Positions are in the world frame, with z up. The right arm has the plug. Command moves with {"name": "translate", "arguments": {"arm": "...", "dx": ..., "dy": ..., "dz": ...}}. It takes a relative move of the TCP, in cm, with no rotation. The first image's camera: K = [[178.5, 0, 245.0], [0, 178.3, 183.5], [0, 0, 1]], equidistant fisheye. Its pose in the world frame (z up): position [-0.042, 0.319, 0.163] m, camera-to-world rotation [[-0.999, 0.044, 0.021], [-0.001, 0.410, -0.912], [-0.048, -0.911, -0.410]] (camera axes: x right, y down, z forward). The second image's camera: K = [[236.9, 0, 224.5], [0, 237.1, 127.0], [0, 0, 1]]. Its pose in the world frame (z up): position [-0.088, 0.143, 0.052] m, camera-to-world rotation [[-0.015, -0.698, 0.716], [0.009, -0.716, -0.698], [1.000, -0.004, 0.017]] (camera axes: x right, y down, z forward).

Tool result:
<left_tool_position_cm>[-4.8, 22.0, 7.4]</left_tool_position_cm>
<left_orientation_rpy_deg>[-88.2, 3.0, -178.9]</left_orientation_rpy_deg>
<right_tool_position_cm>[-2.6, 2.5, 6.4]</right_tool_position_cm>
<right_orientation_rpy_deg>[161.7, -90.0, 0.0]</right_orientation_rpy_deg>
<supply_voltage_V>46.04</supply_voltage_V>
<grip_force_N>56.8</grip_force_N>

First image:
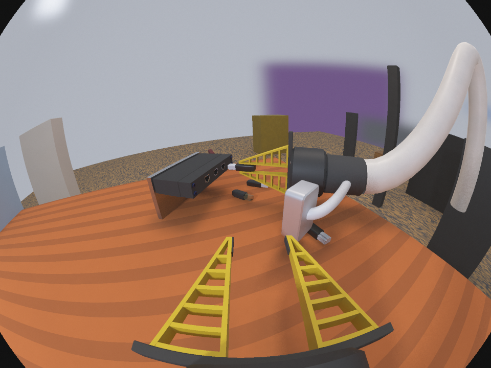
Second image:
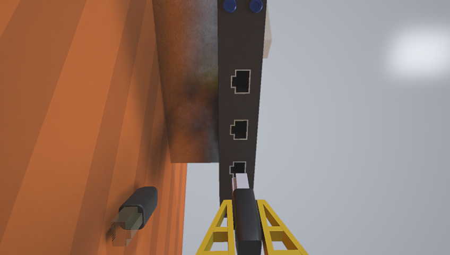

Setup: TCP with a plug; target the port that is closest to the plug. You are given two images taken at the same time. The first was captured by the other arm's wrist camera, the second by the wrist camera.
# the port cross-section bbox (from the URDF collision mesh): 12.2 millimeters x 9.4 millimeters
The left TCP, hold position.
{"name": "translate", "arguments": {"arm": "left", "dx": 0.0, "dy": 0.0, "dz": 0.0}}
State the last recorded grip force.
56.8 N
